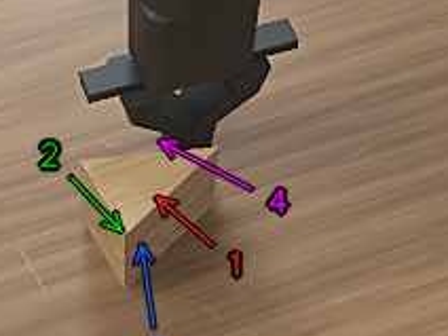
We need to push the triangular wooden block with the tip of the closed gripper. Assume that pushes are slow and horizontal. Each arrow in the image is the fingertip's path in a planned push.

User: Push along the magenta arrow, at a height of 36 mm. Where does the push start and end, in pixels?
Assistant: From (251, 188) to (160, 141)

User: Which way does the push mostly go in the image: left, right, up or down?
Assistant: left

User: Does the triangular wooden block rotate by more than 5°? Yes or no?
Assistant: Yes
